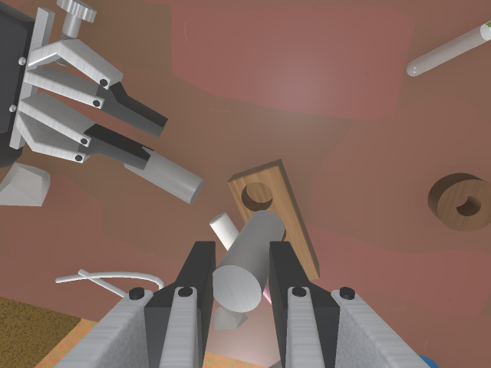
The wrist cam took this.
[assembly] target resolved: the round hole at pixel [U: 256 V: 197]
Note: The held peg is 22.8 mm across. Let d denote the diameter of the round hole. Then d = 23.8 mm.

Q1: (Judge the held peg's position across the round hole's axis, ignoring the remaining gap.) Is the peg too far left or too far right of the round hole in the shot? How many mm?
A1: Right, 13.0 mm
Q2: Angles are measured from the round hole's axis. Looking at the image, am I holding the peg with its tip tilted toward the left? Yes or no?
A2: No
